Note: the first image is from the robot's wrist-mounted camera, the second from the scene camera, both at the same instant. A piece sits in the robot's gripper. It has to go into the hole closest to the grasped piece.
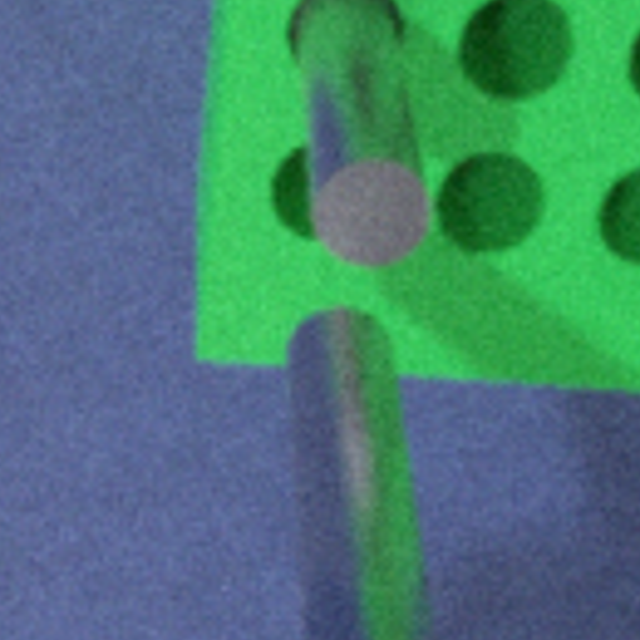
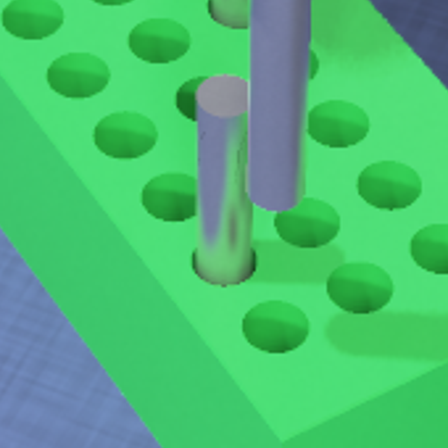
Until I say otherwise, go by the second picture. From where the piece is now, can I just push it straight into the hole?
Yes. It's lined up and straight, so slide it straight in.
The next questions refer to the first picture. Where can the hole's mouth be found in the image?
[326, 191]
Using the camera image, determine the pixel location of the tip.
[339, 354]
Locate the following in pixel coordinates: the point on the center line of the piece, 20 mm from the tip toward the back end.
[353, 492]
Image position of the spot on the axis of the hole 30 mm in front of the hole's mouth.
[343, 352]
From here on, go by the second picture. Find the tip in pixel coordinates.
[276, 189]
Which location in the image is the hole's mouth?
[275, 326]
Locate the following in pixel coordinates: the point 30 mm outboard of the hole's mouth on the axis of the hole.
[278, 192]
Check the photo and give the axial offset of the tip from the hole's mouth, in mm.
30.7
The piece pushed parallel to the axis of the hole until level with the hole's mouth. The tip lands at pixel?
[273, 327]
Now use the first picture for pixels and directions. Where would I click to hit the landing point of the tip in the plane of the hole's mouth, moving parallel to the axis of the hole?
[322, 189]
